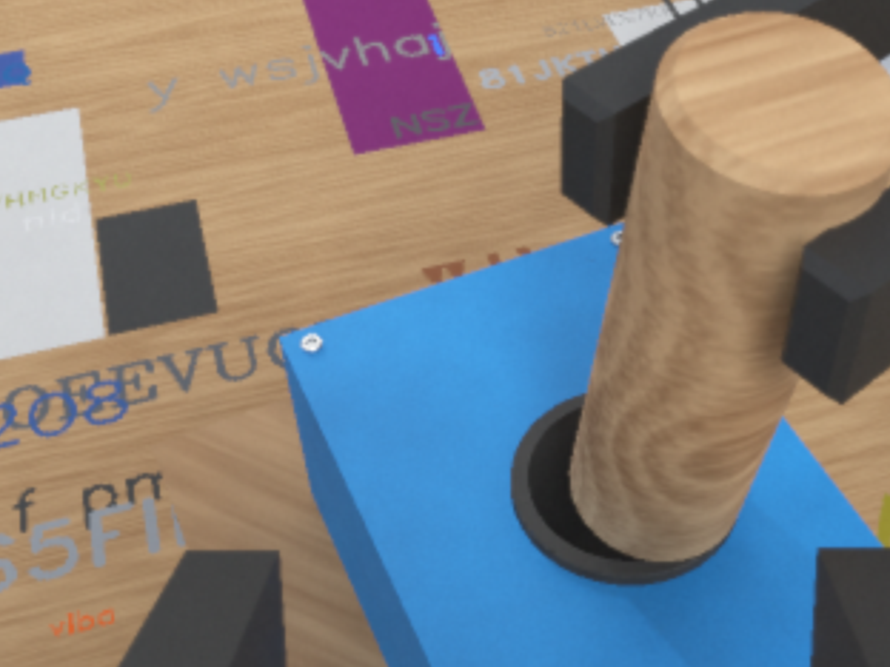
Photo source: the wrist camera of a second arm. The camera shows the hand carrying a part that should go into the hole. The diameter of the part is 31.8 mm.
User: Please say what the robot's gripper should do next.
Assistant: Tilt the part's top 6° left and 6° to the far side, pivoting on its bottom. Shift the part 0.0054 m left and 0.0046 m to the far side. Then push it straight in.
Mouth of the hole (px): (626, 476)
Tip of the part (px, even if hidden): (654, 487)
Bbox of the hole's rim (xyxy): [527, 399, 724, 560]
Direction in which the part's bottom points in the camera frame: [-0.10, 0.60, 0.79]
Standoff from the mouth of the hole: 0.0038 m
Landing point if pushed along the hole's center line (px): (652, 499)
